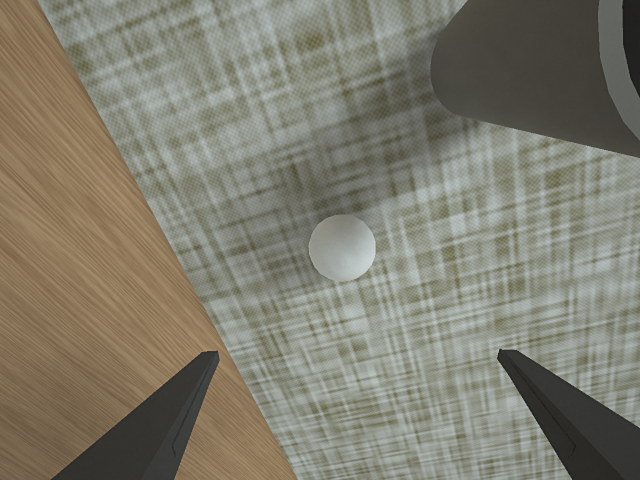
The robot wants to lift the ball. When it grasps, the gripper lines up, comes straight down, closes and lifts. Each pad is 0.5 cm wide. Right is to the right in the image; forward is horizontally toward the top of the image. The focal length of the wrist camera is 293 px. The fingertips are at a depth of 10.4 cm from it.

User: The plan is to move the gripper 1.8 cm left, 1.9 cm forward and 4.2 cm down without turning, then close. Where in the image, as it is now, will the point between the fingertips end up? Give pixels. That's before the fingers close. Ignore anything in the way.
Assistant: (311, 254)

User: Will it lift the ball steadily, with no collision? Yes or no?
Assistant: No
